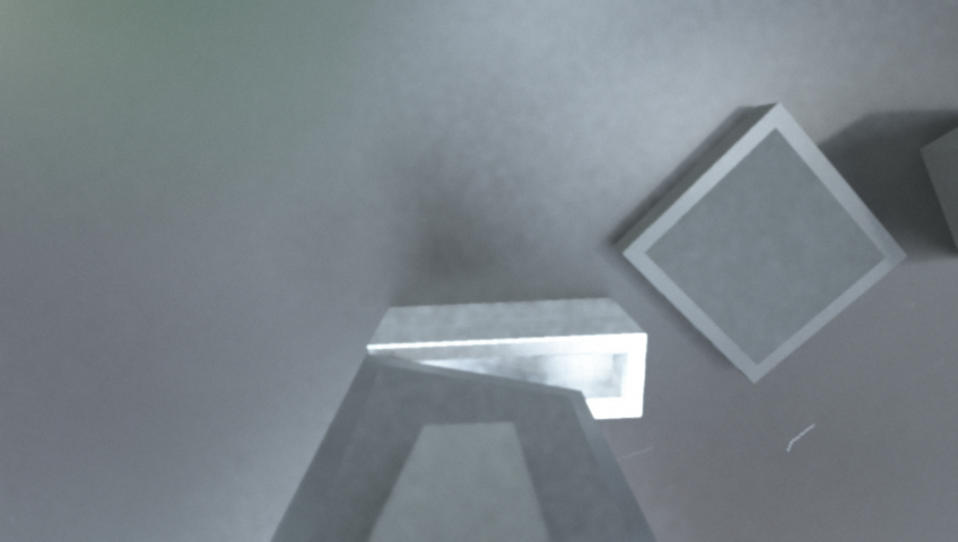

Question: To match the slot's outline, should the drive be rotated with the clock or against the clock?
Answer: against
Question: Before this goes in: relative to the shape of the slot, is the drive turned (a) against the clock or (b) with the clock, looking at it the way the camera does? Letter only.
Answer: b
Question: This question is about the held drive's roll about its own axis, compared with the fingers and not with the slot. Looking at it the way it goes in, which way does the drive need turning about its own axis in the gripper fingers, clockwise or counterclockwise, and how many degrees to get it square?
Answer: 14° counterclockwise
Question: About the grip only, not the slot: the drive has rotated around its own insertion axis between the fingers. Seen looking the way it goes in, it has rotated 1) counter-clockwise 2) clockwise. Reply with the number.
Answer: 2
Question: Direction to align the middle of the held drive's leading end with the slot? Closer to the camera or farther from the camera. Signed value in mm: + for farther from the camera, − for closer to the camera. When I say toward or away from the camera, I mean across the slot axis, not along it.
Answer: 0.0
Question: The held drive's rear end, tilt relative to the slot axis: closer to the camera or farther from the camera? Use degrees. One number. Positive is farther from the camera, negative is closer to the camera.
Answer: -1
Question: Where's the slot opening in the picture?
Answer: [508, 382]
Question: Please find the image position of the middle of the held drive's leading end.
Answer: [472, 387]
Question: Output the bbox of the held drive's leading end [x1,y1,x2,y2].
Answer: [362, 353, 581, 420]
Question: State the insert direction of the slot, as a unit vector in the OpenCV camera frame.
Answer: [-0.01, -0.26, 0.97]
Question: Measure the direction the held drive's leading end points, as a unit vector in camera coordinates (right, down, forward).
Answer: [-0.03, -0.25, 0.97]
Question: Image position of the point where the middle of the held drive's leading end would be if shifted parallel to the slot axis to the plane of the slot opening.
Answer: [472, 385]
